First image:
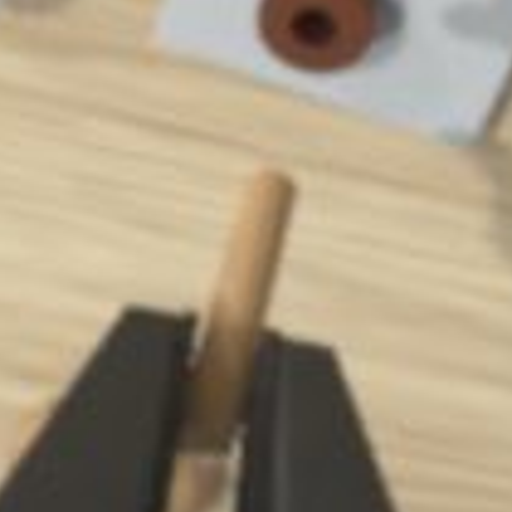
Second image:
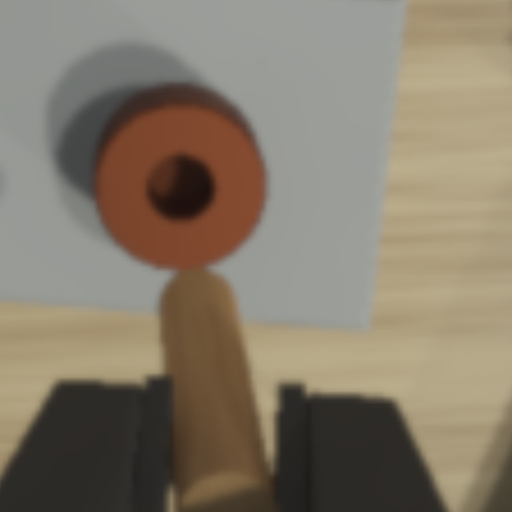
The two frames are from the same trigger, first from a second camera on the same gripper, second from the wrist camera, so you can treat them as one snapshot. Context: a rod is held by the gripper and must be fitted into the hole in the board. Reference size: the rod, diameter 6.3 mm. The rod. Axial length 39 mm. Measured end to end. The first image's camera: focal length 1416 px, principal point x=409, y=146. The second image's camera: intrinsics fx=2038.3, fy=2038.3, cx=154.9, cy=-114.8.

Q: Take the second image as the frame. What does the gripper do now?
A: It's lined up and straight, so slide it straight in.
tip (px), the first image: x=271, y=188
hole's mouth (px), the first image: x=314, y=27
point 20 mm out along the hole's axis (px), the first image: x=290, y=115
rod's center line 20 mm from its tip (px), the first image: x=239, y=306
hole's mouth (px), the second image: x=180, y=188
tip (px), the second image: x=197, y=306
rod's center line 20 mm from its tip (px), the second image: x=210, y=402
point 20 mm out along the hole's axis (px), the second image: x=189, y=250
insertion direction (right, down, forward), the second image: [-0.03, -0.12, 0.99]
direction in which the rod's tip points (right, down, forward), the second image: [-0.03, -0.13, 0.99]
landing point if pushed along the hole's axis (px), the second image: x=180, y=189
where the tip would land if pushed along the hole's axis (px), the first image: x=314, y=27
